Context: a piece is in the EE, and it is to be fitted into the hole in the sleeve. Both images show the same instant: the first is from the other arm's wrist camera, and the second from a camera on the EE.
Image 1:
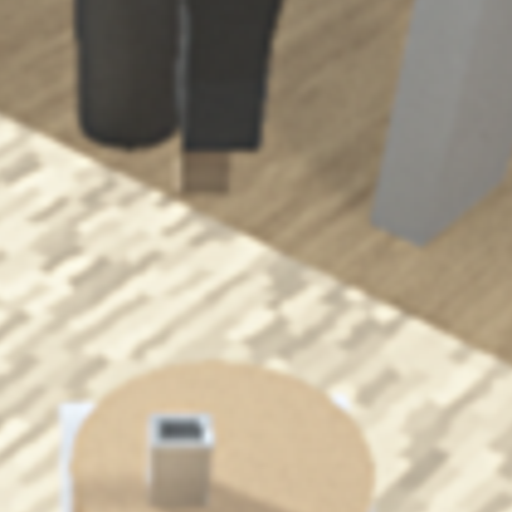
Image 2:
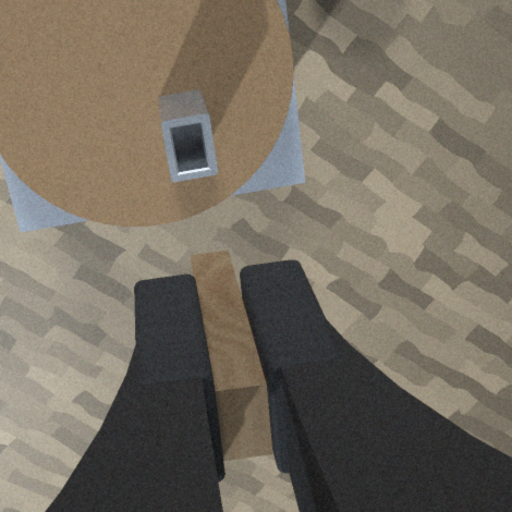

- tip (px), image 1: (203, 186)
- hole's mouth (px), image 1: (181, 429)
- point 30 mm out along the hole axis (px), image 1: (186, 347)
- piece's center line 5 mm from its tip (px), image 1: (204, 166)
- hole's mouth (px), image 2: (190, 148)
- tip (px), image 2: (212, 281)
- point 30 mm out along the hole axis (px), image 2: (199, 189)
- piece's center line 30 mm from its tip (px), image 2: (235, 384)
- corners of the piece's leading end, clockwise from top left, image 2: (190, 255), (228, 250), (234, 306), (197, 311)
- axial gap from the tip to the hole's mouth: 77.1 mm
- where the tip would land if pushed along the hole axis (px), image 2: (184, 144)
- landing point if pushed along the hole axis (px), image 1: (186, 426)
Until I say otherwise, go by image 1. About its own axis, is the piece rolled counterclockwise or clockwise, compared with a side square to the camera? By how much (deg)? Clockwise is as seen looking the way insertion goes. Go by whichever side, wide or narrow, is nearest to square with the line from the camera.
Can't tell exactly from this view: probably between 7 degrees clockwise and 34 degrees counterclockwise. I'd look again from closer, or from another side.
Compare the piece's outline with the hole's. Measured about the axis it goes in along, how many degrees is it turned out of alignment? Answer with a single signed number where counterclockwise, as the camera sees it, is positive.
-3 degrees
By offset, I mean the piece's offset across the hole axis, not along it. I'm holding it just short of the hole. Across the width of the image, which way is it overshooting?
To the right.
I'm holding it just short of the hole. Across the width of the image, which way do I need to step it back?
To the left.
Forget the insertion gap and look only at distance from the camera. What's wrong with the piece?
Too far from the camera.
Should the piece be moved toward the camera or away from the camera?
toward the camera
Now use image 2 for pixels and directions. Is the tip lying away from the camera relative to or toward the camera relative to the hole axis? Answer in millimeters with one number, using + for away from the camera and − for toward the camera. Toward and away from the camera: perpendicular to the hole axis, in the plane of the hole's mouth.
-1.6
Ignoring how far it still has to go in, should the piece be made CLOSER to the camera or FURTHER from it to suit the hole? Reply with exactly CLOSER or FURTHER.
FURTHER
